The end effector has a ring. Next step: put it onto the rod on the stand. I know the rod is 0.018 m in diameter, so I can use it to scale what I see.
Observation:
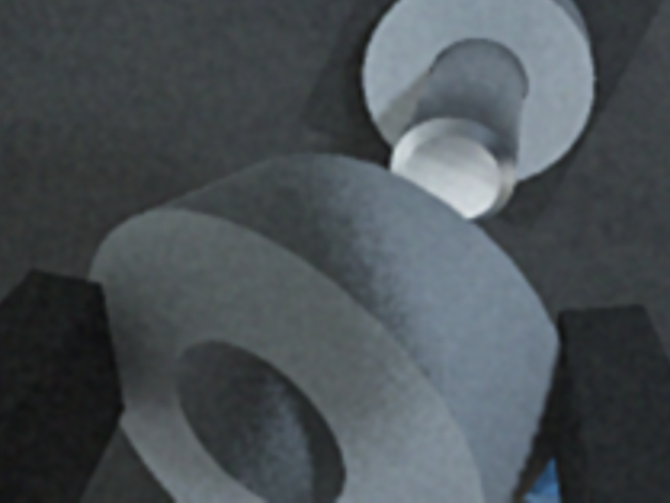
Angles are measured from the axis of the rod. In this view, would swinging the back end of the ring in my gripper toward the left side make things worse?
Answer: Yes
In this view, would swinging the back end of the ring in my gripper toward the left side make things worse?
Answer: Yes
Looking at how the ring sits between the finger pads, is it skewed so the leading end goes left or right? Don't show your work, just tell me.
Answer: Right
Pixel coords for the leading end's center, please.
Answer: (364, 346)
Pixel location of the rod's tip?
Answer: (451, 178)
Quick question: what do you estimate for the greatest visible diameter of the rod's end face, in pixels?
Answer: 98
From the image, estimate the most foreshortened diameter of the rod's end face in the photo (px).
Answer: 84
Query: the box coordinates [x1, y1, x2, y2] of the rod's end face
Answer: [402, 135, 500, 219]
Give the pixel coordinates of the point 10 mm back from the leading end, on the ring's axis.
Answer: (302, 394)
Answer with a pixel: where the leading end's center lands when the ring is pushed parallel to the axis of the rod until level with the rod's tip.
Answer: (425, 176)
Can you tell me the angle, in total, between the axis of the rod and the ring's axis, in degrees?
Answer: 22
